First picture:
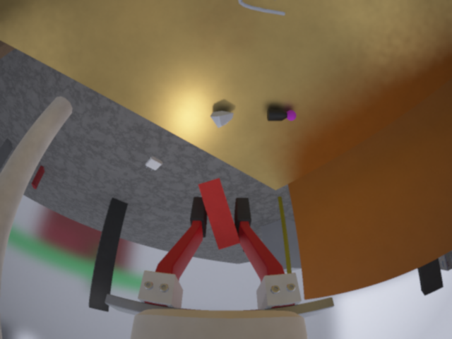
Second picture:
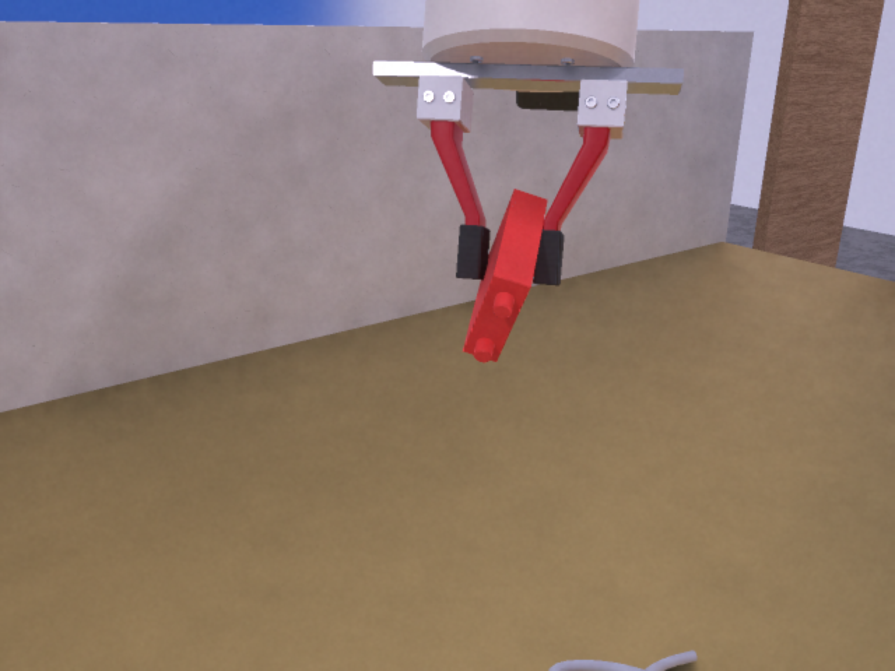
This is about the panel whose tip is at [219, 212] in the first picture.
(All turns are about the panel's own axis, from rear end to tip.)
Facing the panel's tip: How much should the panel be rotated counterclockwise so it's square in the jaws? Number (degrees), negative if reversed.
+18.5
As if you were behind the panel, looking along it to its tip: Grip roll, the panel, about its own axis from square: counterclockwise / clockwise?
counterclockwise
